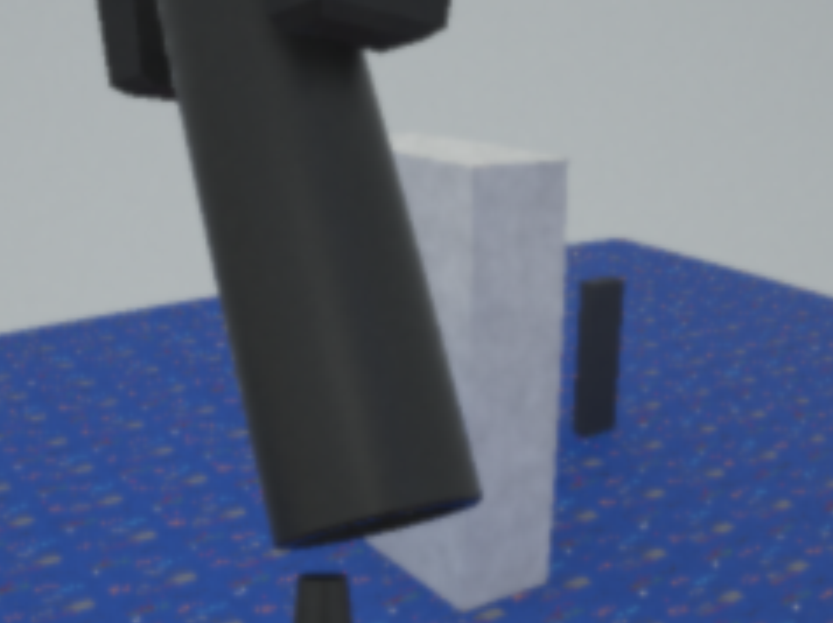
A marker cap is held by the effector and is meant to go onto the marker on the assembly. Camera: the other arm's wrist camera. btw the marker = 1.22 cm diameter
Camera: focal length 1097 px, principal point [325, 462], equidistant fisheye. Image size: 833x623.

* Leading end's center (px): [379, 527]
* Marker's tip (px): [322, 576]
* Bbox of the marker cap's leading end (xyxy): [274, 500, 484, 552]
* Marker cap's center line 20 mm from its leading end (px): [320, 281]
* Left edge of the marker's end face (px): [297, 576]
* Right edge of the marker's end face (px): [348, 576]
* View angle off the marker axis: 79°
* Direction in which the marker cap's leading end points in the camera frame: [0.22, 0.96, -0.15]

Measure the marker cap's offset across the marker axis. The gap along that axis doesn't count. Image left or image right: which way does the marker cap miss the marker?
Image right

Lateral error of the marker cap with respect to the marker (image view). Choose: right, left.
Right

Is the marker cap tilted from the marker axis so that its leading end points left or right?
Right

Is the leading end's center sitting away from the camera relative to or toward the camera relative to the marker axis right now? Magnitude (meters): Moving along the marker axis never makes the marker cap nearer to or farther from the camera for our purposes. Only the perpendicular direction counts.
0.0054 m away

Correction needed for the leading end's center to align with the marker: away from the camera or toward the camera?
Toward

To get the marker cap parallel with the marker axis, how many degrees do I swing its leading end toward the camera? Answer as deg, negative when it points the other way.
-14

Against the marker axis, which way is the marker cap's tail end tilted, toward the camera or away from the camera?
Away
